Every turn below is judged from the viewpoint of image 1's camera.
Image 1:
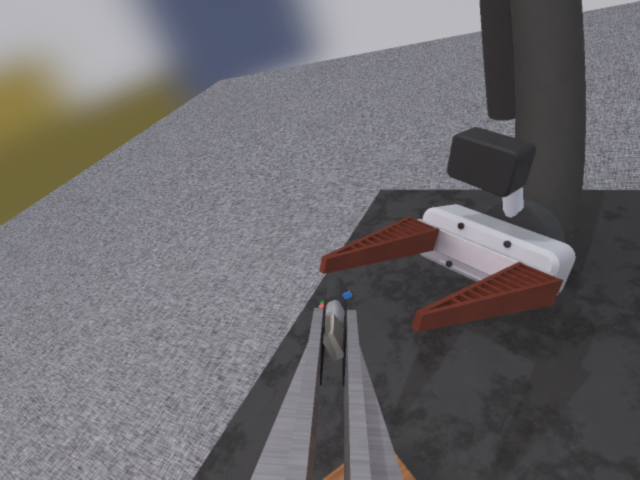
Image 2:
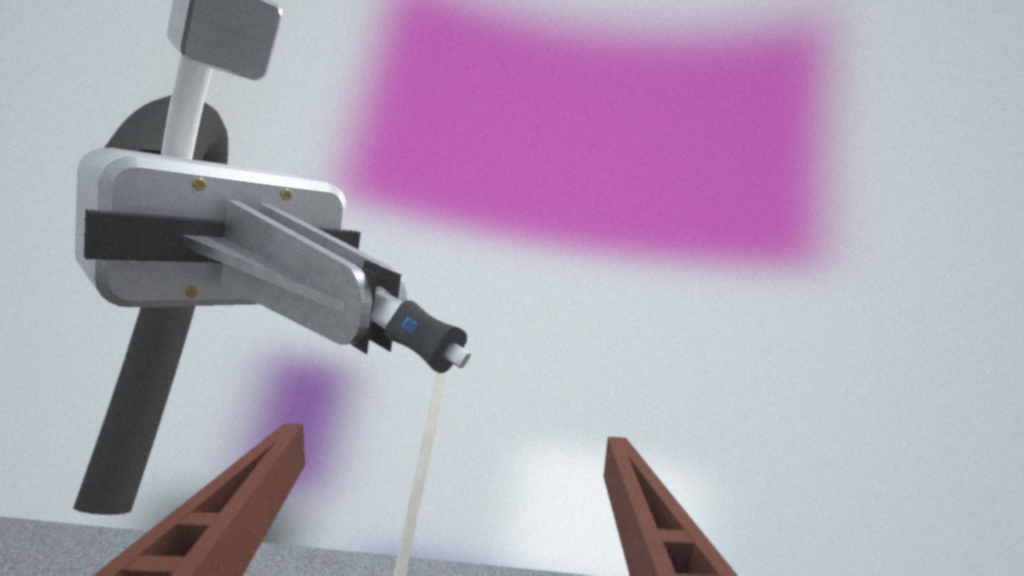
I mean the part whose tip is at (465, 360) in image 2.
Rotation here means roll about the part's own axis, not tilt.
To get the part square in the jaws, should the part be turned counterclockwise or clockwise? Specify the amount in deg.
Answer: clockwise, 29°
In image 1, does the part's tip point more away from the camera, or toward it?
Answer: away
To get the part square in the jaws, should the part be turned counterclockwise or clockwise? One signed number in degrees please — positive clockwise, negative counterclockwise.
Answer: 29
